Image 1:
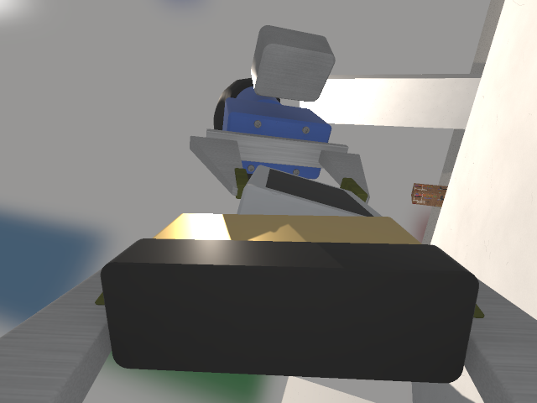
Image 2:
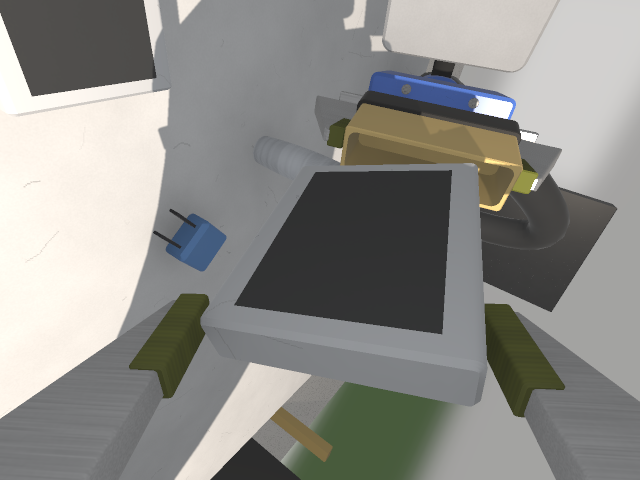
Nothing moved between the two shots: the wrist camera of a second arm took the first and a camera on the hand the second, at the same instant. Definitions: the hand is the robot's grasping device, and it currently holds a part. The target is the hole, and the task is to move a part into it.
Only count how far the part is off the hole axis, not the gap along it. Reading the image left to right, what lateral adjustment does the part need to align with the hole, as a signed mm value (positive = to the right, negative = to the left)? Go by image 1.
-11.1 mm

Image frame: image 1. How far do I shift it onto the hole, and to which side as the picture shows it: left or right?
11.1 mm to the left
